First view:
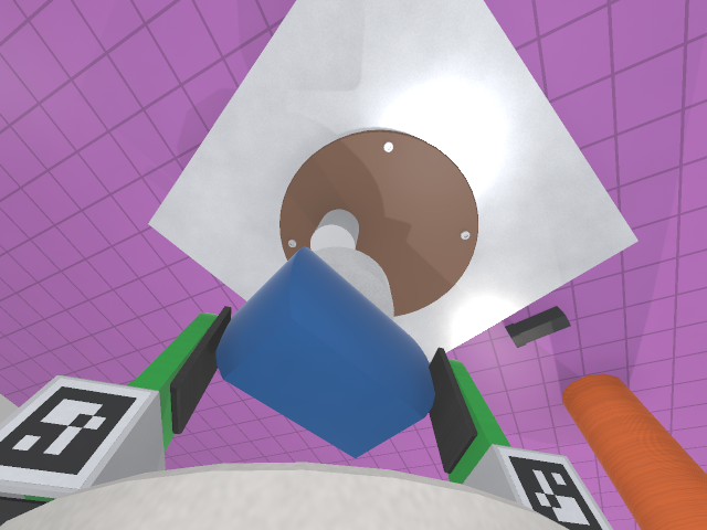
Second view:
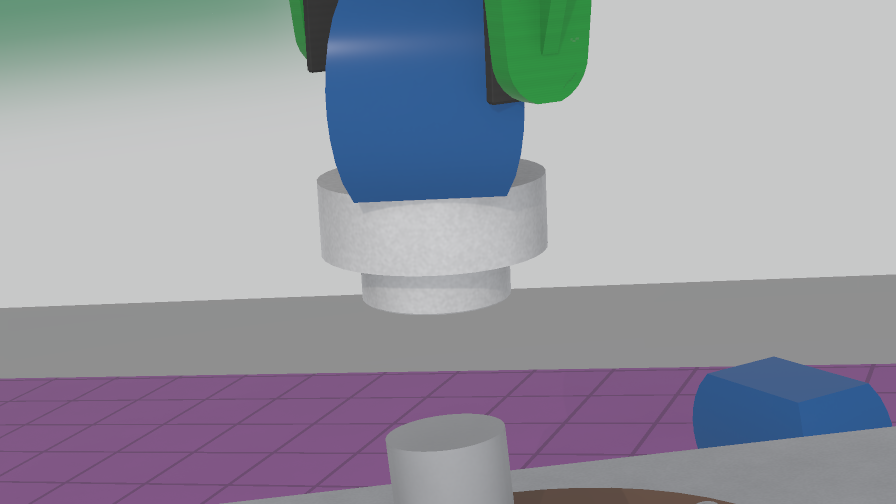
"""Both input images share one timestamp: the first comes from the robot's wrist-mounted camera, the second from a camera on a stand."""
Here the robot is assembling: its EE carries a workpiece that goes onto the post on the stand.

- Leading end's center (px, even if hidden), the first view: (338, 283)
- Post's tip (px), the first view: (332, 246)
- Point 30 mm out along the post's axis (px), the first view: (321, 273)
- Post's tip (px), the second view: (445, 432)
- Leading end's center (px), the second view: (436, 294)
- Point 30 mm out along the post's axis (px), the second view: (426, 285)
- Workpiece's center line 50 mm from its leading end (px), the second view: (424, 30)
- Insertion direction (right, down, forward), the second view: [0.12, 0.98, 0.18]
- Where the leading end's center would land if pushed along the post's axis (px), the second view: (455, 443)
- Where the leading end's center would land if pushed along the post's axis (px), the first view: (346, 254)

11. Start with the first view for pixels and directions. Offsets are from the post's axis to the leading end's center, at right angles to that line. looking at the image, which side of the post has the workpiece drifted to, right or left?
right

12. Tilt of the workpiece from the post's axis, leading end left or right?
Left

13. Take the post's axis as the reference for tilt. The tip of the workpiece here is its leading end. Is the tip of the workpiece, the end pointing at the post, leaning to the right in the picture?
No

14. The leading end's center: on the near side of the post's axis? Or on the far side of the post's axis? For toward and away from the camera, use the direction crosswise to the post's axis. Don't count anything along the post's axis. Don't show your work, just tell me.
Far side

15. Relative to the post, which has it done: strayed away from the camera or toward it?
away

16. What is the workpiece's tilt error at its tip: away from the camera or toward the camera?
The tip is off by 2° away from the camera.

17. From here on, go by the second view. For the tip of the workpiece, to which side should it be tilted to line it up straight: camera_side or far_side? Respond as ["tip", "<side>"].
["tip", "camera_side"]

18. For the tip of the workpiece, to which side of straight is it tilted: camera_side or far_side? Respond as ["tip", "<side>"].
["tip", "far_side"]
